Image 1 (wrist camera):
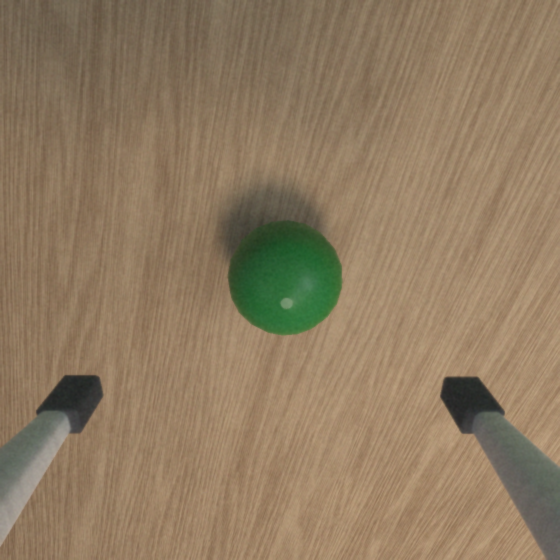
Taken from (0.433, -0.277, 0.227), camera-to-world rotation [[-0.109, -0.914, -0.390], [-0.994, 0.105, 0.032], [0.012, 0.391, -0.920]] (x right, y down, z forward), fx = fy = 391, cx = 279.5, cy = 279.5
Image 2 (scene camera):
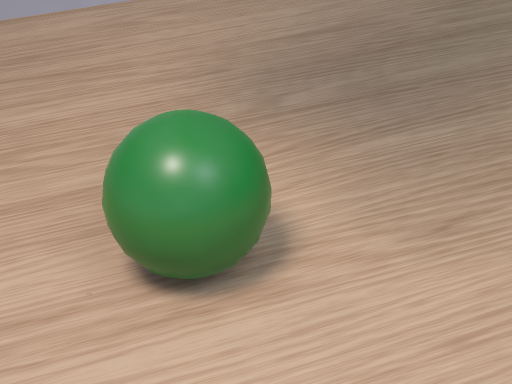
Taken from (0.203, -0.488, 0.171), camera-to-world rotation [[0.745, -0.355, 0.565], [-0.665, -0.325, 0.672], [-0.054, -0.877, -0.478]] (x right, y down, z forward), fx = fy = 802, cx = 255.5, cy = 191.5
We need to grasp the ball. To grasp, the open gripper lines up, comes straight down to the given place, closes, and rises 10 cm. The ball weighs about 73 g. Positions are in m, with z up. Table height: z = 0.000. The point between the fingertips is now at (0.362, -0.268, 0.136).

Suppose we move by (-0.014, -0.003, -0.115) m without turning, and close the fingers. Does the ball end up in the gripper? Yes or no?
Yes

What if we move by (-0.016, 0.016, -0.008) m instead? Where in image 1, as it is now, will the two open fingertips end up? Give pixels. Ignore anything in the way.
(77, 416) and (378, 416)

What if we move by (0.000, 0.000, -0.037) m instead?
(142, 322) and (402, 323)

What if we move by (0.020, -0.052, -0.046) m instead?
(276, 248) and (535, 250)

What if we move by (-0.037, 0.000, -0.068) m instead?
(181, 356) and (382, 357)
